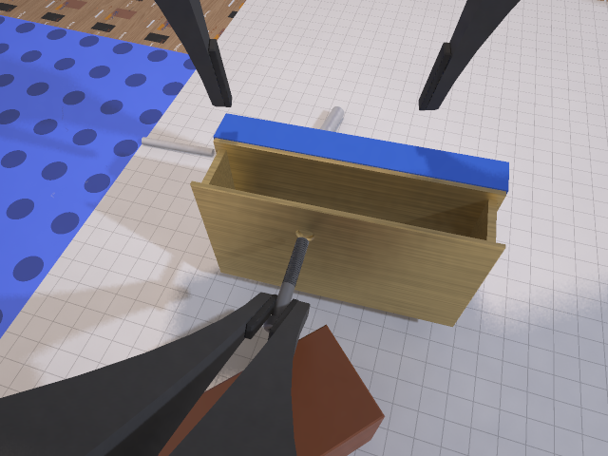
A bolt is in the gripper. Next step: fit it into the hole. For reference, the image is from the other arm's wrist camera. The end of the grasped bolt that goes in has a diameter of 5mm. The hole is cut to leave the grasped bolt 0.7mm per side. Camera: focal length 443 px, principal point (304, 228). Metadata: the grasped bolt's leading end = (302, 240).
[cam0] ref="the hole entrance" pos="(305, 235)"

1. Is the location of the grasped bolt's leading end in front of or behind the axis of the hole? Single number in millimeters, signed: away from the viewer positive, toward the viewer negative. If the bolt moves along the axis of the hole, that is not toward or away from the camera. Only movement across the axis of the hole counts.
-0.9

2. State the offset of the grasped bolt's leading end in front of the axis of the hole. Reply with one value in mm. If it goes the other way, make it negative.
0.9

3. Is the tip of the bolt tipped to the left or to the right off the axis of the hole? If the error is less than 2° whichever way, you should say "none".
none

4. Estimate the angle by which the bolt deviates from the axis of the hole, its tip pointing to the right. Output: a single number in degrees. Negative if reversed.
0
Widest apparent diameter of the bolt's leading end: 13 px
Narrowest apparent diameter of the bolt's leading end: 7 px
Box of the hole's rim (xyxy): [297, 230, 313, 239]
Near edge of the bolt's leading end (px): (304, 237)
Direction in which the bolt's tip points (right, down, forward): [0.26, -0.79, 0.55]
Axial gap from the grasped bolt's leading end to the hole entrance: 3.2 mm
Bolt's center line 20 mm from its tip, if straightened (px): (288, 286)
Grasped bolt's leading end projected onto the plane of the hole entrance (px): (305, 233)
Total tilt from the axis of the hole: 0°
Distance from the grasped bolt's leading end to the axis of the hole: 0.9 mm
